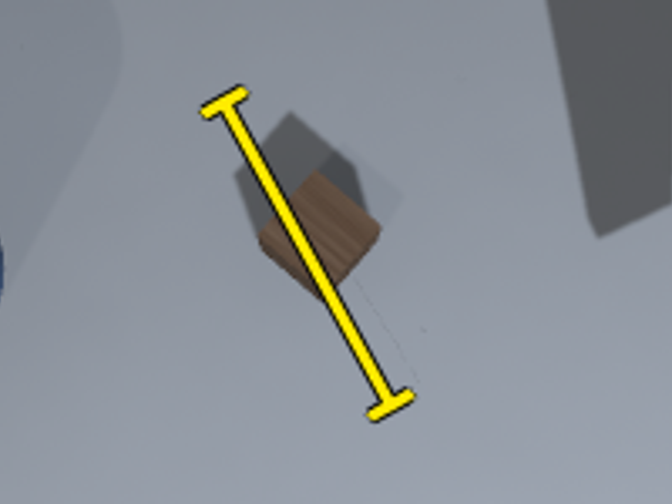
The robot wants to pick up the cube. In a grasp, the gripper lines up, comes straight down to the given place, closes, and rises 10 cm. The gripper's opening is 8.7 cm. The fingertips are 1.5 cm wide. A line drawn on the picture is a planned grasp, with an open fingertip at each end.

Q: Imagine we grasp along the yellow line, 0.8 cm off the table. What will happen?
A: It's held firmly, and lifts cleanly.
